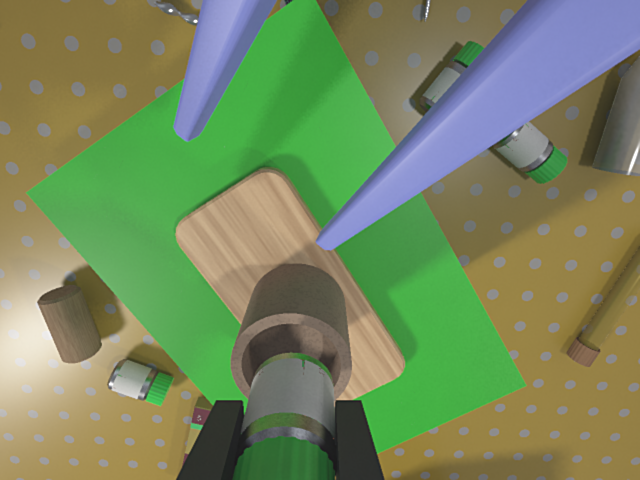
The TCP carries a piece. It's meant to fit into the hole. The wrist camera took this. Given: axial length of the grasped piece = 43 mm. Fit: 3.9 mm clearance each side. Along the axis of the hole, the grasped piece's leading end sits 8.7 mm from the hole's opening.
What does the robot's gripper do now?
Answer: It's lined up and straight, so guide it straight in.
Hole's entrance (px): (291, 366)
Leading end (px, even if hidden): (293, 382)
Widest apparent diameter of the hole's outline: 99 px
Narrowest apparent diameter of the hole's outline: 82 px
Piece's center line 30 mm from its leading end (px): (285, 471)
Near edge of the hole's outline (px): (295, 323)
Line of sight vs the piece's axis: 39°
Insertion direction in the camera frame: [0.00, -0.34, 0.94]
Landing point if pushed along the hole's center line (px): (295, 363)
